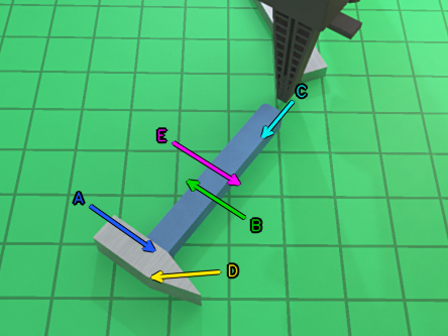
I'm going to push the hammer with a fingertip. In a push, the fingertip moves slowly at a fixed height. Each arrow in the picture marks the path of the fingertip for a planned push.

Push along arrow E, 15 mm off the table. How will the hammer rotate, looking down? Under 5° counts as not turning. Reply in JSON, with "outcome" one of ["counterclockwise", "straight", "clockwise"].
{"outcome": "clockwise"}

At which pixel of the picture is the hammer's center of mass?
(151, 249)

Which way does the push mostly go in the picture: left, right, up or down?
right
